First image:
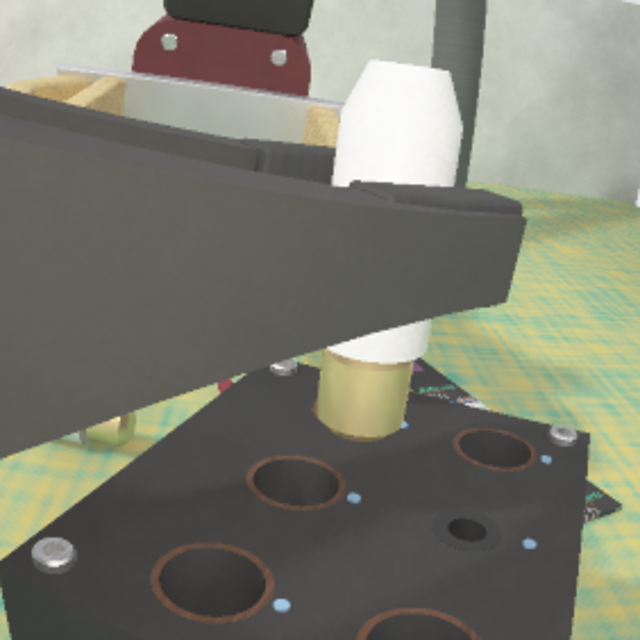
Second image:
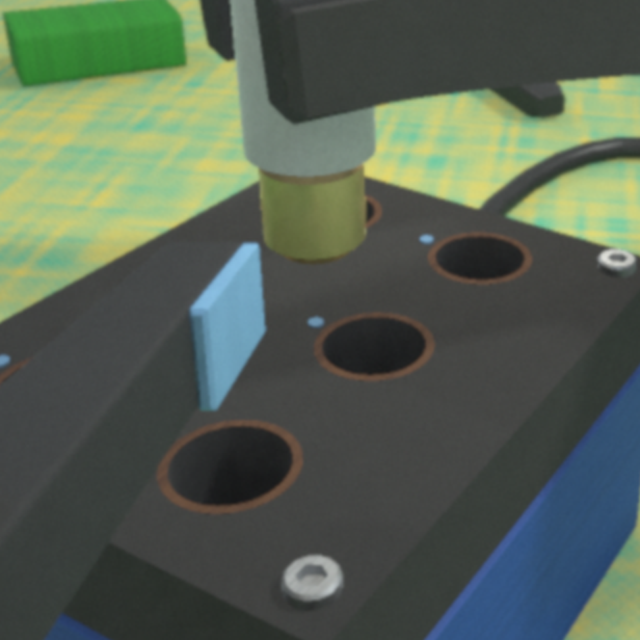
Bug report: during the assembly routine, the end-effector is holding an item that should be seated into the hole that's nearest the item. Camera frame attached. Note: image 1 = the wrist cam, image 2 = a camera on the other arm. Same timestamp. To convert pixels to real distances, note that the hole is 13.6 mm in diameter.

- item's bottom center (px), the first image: (358, 426)
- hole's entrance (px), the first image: (296, 481)
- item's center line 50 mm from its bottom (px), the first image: (407, 79)
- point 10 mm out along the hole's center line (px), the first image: (302, 426)
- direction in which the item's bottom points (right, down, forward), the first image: [-0.14, 0.96, 0.23]
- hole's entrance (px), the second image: (374, 345)
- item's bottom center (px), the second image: (316, 247)
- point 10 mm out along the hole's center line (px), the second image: (372, 280)
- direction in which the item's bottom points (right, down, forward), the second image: [-0.05, 0.88, 0.47]
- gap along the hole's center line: 12 mm
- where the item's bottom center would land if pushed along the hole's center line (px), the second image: (320, 328)
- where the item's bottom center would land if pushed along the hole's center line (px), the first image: (348, 495)

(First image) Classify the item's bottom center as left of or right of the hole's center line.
right

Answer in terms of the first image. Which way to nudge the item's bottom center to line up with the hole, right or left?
left

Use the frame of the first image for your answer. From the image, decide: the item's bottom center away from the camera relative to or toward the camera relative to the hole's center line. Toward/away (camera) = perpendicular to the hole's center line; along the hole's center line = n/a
toward

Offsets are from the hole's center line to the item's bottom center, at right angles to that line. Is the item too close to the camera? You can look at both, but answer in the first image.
Yes.
